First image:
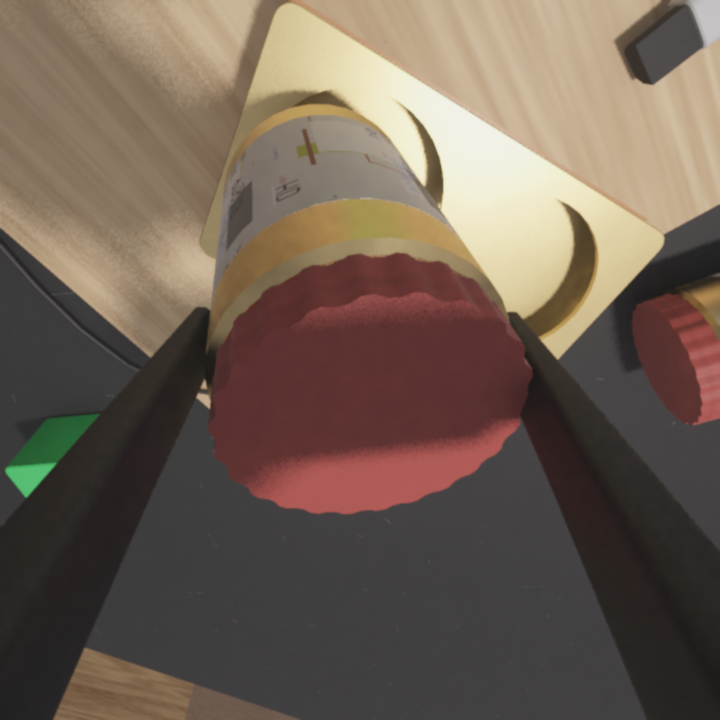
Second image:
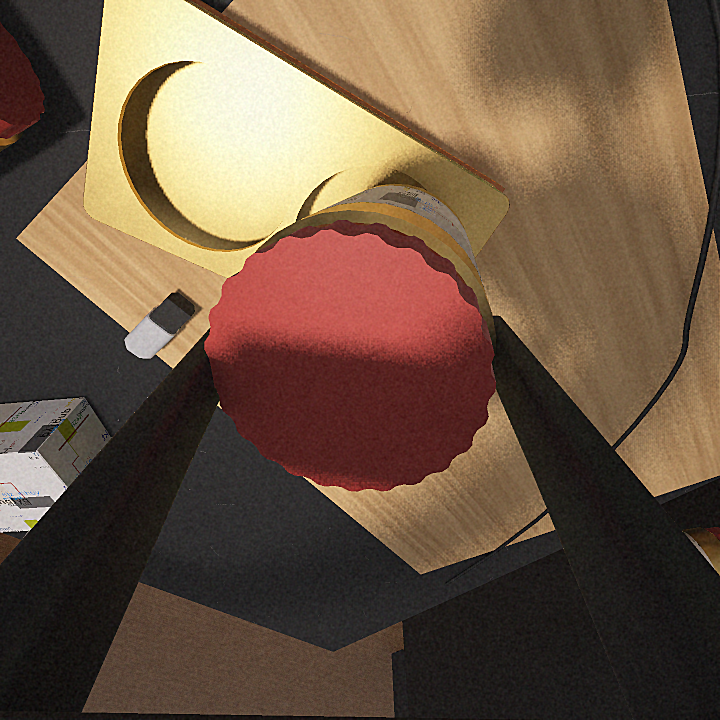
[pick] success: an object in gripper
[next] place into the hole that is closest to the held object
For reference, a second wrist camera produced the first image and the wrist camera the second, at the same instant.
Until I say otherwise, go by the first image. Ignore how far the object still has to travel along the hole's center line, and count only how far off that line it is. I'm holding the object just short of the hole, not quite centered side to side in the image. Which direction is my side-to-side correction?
Rightward.
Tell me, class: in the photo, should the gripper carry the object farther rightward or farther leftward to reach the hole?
It should carry it farther rightward.
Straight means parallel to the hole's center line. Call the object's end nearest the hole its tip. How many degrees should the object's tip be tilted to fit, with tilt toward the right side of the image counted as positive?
11.1°
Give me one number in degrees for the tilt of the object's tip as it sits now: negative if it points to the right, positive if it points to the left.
+11.1°
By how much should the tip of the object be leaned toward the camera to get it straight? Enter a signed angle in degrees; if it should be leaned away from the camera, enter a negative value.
-5.7°
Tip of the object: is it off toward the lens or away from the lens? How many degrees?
Toward the lens, 5.7°
